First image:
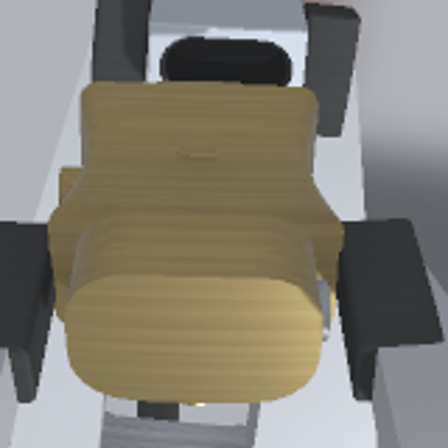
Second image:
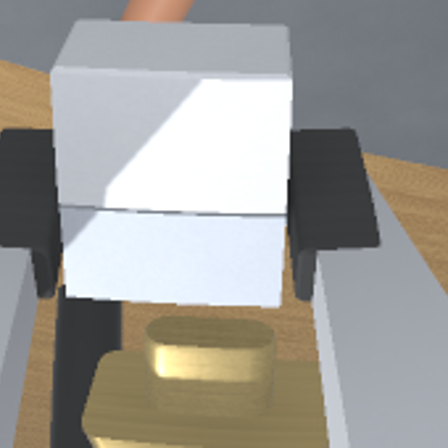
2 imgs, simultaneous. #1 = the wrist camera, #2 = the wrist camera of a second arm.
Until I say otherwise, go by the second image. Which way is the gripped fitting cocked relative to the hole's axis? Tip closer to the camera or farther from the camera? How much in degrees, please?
Farther, 2°

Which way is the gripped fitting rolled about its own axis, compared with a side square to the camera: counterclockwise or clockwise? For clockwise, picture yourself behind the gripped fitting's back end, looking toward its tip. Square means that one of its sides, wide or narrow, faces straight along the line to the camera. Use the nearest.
Counterclockwise

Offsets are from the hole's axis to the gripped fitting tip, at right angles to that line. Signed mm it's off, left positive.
-4.9 mm

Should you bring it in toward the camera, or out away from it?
Out away from it

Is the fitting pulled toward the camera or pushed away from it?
pulled
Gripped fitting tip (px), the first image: (199, 100)
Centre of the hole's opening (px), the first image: (226, 69)
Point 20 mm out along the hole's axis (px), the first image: (227, 119)
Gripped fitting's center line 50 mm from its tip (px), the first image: (194, 280)
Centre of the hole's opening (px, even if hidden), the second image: (177, 268)
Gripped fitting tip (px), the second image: (210, 332)
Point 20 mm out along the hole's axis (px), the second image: (178, 363)
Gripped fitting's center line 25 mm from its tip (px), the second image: (208, 440)
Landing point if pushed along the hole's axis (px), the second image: (210, 272)
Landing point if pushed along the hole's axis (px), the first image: (199, 70)

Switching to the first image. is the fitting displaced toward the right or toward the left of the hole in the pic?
toward the left
